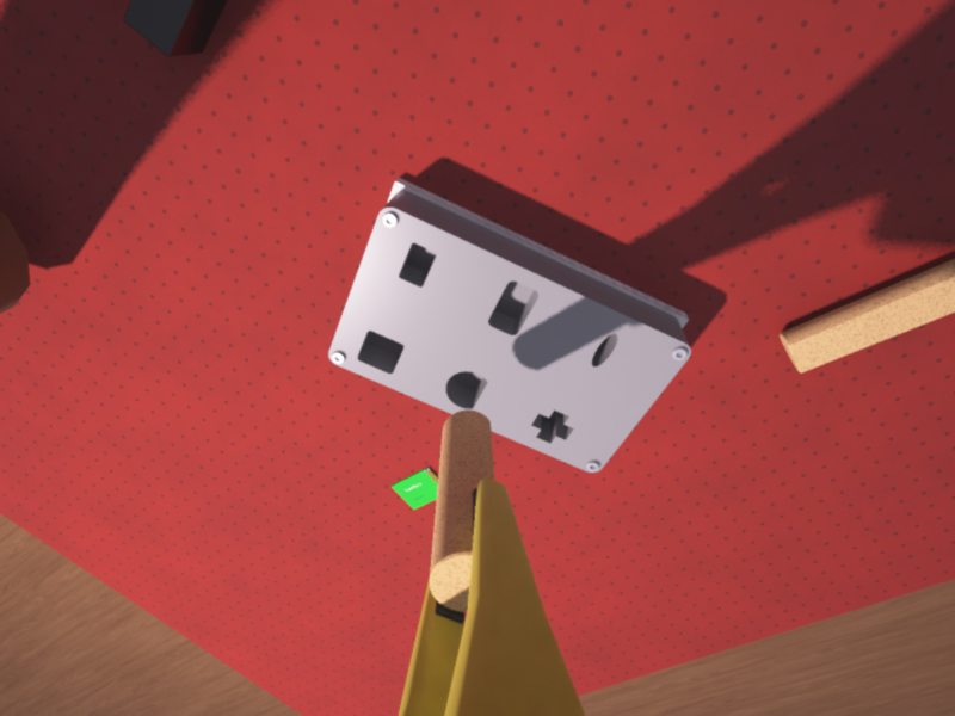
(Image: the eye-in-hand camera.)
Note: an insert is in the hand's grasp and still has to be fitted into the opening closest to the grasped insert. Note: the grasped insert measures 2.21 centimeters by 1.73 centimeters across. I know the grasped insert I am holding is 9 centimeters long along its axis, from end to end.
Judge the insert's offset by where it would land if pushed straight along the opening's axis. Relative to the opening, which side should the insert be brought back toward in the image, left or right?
Left
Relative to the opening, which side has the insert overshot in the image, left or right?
Right
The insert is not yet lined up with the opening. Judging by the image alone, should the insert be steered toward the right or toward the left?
Toward the left
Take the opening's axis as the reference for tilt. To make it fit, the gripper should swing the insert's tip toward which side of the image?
Right
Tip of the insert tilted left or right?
Left
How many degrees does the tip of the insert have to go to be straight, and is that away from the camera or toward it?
11°, toward the camera
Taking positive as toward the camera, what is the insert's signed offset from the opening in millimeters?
+10.4 mm
